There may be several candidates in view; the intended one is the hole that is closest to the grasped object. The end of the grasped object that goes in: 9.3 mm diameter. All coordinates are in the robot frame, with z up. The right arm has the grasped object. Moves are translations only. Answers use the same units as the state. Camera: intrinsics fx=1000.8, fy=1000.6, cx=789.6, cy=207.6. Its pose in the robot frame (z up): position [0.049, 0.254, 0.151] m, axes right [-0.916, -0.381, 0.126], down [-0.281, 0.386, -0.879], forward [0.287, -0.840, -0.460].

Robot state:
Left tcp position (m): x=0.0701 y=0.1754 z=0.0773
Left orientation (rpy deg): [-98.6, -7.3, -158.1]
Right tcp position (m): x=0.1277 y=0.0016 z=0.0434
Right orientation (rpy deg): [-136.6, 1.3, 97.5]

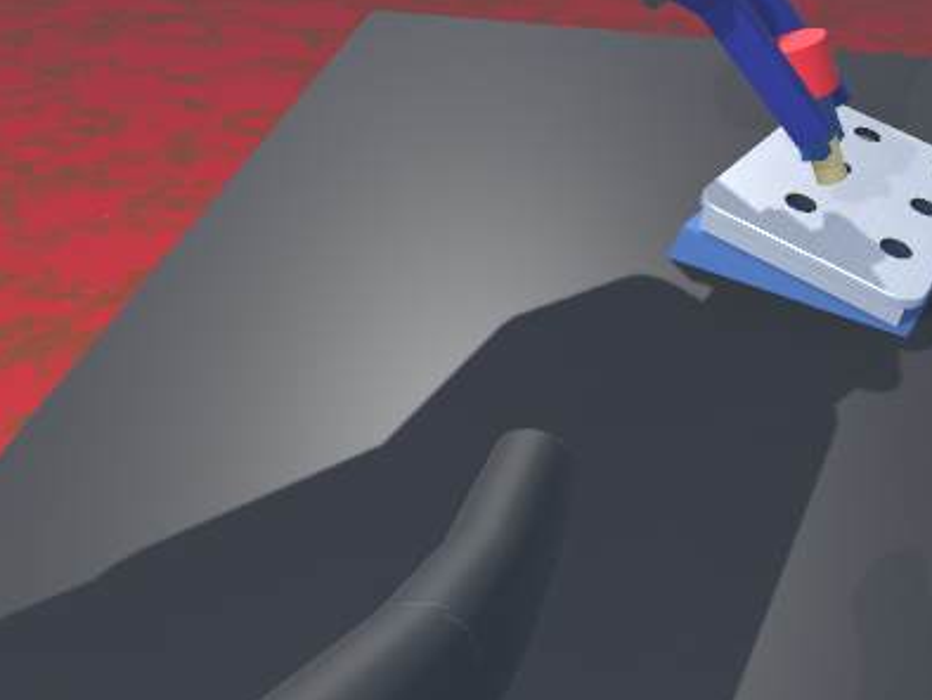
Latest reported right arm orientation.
[-136.6, 1.3, 97.5]
